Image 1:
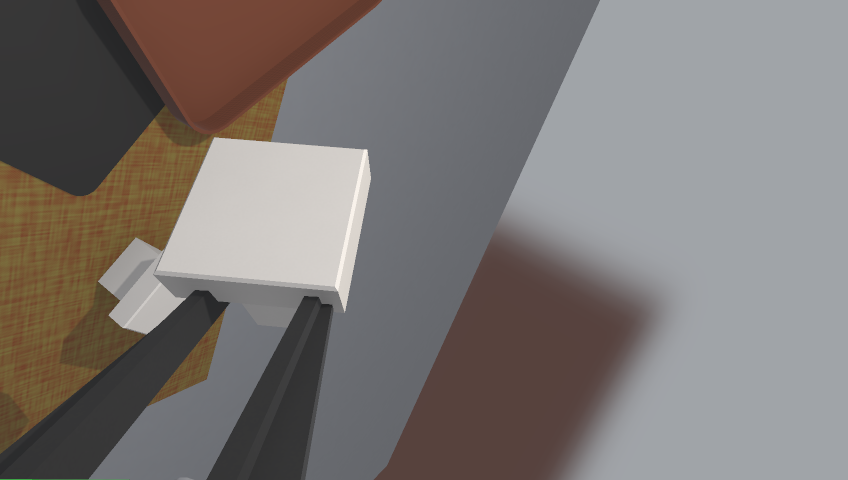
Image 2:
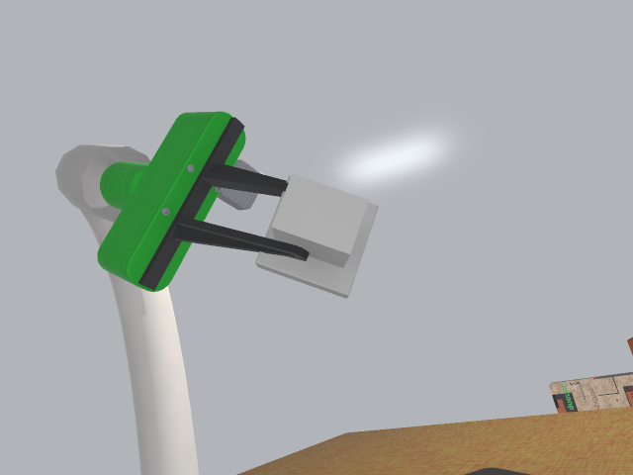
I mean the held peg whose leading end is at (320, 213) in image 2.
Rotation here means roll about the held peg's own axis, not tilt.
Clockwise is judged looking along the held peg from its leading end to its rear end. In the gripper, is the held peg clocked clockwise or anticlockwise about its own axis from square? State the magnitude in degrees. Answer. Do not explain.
Anticlockwise, 5°

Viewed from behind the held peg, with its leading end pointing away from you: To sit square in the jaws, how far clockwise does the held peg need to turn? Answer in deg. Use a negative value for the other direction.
-5

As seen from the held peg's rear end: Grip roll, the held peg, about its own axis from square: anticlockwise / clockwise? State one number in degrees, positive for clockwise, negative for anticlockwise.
5

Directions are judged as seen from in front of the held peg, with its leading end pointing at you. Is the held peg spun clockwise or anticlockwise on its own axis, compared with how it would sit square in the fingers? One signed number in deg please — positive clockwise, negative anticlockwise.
-5

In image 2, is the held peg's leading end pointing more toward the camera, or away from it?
Toward
